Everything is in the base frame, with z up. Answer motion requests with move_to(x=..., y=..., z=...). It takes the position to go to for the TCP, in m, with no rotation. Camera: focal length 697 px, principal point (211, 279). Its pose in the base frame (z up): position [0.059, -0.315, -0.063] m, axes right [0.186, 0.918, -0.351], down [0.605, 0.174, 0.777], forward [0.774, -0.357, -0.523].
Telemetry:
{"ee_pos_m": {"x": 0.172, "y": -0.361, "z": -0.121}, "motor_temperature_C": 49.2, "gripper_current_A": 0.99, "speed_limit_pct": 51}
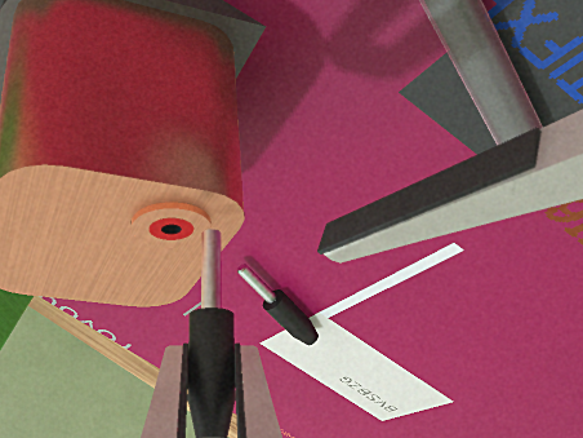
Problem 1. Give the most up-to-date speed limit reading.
51%
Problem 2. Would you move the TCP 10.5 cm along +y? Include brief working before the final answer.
Now at {"x": 0.172, "y": -0.361, "z": -0.121}
Move by {"x": 0.000, "y": 0.105, "z": 0.000}
x: 0.172 + 0.000 = 0.172
y: -0.361 + 0.105 = -0.256
z: -0.121 + 0.000 = -0.121
=> move_to(x=0.172, y=-0.256, z=-0.121)
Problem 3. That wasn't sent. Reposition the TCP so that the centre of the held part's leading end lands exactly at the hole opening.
move_to(x=0.174, y=-0.371, z=-0.121)
